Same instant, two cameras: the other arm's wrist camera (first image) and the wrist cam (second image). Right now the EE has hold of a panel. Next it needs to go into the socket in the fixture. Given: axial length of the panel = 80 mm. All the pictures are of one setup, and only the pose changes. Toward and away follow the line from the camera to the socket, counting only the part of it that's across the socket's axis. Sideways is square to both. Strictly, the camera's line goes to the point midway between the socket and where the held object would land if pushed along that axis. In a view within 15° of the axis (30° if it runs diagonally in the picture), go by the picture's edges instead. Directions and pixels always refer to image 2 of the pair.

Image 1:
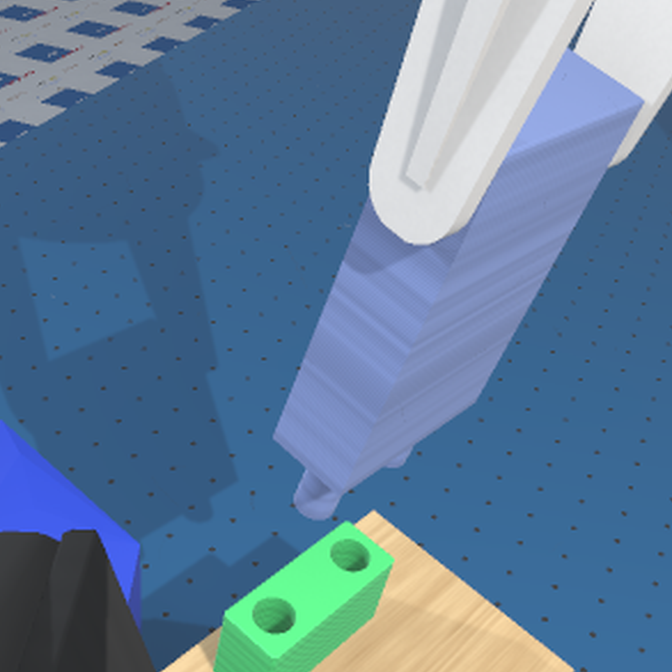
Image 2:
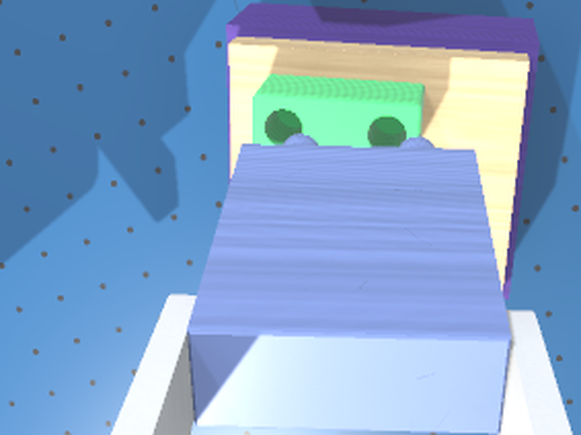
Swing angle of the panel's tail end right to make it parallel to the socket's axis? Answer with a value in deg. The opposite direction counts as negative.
-6.0
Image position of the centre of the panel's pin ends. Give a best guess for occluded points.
(359,152)
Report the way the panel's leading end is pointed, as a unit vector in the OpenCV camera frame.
[0.03, -0.56, 0.83]

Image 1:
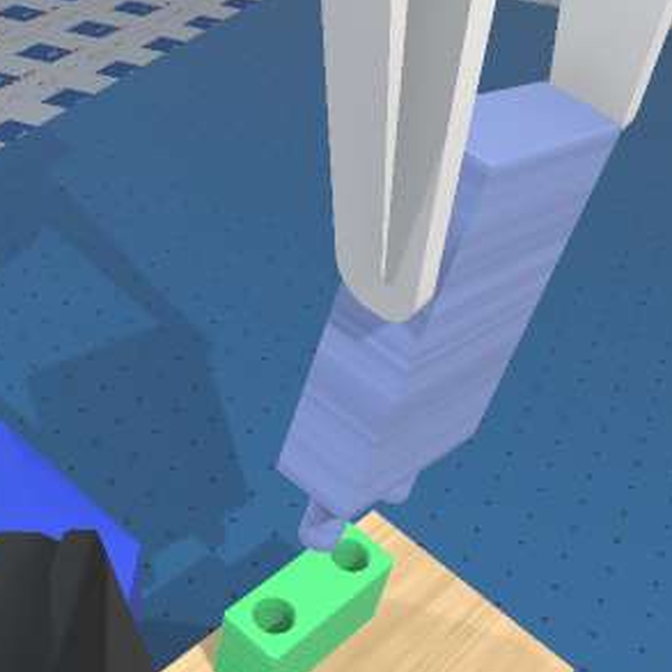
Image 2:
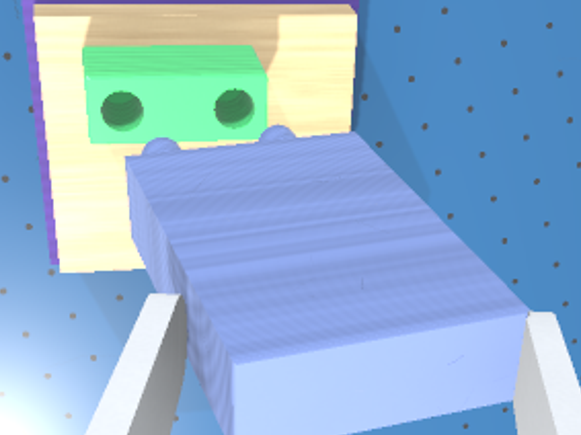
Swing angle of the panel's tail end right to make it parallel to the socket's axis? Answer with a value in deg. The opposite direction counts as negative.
-7.8
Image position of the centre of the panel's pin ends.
(219,148)
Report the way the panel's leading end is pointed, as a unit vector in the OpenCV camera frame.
[-0.36, -0.55, 0.75]
